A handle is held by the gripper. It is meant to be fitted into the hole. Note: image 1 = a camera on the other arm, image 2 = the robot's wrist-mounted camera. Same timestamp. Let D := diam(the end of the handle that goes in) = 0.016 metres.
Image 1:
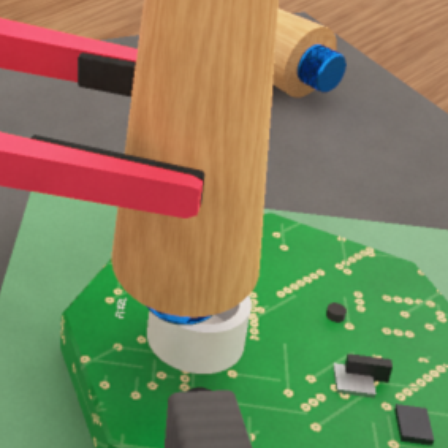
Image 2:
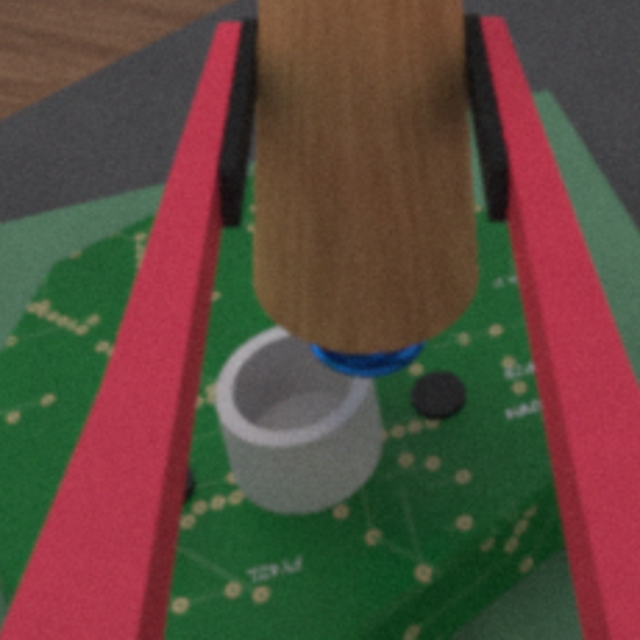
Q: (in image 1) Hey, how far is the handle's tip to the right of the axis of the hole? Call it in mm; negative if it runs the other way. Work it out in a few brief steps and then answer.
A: Leading end at [181, 297], hole at [200, 297]
Gap along the axis ≈ 8.5 mm
Pushed straight in, it lands at [177, 328]
Its miss has a component of 19.4 px to the left
Scale that way ≈ 4.83 px/mm
Offset = 19.4 / 4.83 = 4.0 mm
Final answer: -4.0

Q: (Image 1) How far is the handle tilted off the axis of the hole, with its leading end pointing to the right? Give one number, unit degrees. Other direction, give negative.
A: 1

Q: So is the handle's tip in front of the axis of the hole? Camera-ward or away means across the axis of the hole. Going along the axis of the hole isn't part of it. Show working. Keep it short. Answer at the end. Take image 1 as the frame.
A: Image 1: leading end at [181, 297], hole at [200, 297]
Image 2: leading end at [366, 334], hole at [293, 380]
Let g be the gap along the axis, d the offset away from image 1's camera, and s the offset to the right in image 1
s ≈ -4.0 mm
In image 1 it looks -0.5 mm out along the axis: 0.76 g + 0.65 d + 0.01 s = -0.5
In image 2 it looks 10.5 mm across the axis (right is positive): -1.0 d + 0.08 s = 10.5
Solving: g = 8.6 mm, d = -10.8 mm
Final answer: Yes

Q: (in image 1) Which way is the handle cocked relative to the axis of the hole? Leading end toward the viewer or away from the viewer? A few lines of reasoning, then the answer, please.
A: Leading end at [181, 297]
50 mm back along its center line: [201, 98]
If it were straight, that would be at [208, 79]
The difference has a component of 17.9 px toward the viewer
At about 2.73 px/mm, that's 17.9 / 2.73 = 6.6 mm
Its upper end leans asin(6.6 / 50) = 8° that way, so its leading end points away from the viewer
Final answer: Away
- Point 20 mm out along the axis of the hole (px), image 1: [211, 222]
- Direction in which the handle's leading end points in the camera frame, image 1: [0.01, 0.80, 0.60]
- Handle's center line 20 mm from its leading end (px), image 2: [364, 206]
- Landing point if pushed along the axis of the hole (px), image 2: [376, 385]

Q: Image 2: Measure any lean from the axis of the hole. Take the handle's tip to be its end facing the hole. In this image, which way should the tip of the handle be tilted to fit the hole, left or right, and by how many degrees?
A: Right, 7 degrees

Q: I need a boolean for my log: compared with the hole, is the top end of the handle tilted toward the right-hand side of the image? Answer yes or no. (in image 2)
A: yes
